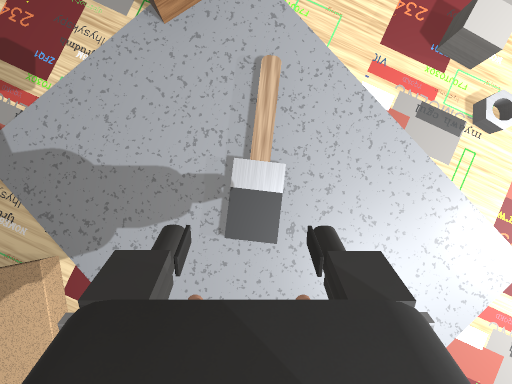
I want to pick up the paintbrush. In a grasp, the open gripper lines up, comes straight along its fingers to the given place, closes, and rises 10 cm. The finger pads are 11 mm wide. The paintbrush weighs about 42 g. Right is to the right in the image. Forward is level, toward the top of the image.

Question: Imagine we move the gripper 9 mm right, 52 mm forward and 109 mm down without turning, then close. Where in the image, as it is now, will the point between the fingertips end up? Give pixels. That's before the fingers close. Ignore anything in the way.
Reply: [259, 165]

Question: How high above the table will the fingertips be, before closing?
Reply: 8 mm

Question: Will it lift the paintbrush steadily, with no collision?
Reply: Yes.

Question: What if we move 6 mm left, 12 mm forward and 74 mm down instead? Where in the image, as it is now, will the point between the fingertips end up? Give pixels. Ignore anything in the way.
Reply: [240, 210]

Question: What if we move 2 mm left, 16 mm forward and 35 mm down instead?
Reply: [245, 204]

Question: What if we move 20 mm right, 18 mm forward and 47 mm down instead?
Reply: [278, 201]
